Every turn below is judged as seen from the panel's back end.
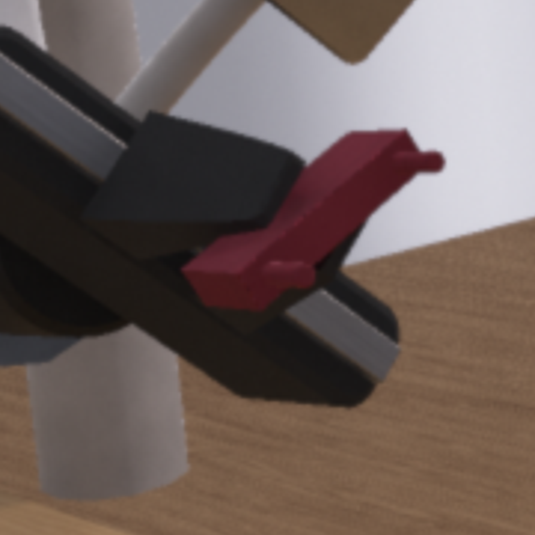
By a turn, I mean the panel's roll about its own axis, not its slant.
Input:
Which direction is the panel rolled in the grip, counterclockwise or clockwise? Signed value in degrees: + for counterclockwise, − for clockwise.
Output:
+19.1

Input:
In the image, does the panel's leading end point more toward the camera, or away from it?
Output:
toward
